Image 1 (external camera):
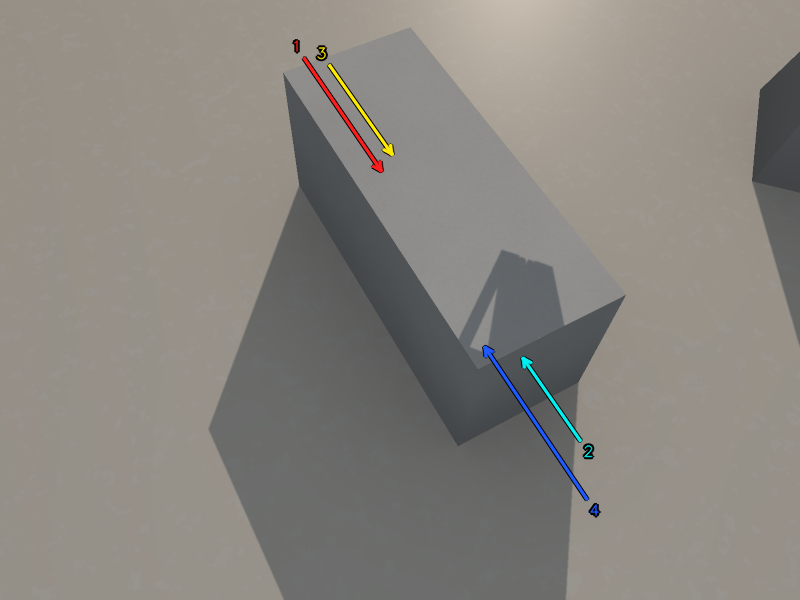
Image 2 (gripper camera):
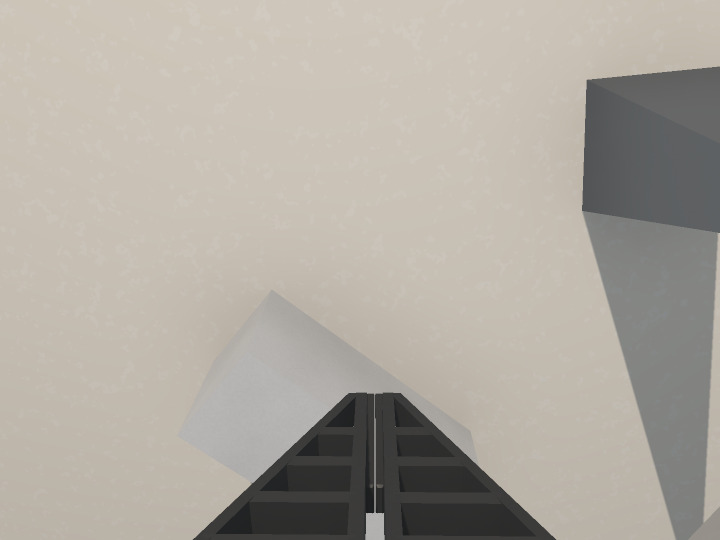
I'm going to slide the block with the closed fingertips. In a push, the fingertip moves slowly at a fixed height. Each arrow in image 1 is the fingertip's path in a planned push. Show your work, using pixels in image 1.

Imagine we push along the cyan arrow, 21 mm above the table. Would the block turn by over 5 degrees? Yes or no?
Center of mass: (433, 230)
Path: (580, 440) to (523, 358)
Looking along the push, its line passes 1 mm right of the center of mass.
That leaves almost no lever to turn it.
Answer: No
